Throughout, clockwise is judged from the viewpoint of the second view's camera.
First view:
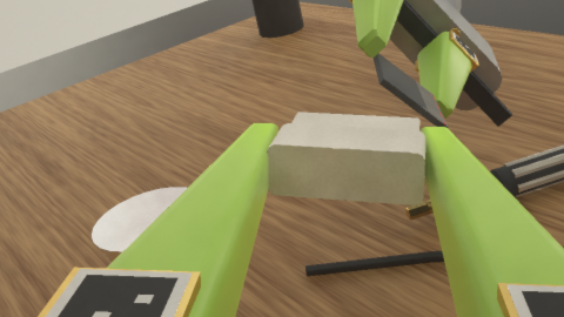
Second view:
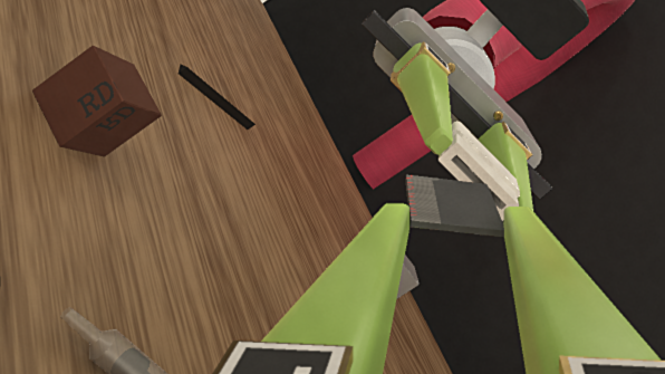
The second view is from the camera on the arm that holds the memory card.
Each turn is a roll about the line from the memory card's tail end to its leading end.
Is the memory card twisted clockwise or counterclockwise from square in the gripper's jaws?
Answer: Clockwise
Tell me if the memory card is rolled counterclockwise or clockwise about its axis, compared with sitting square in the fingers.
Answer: Clockwise
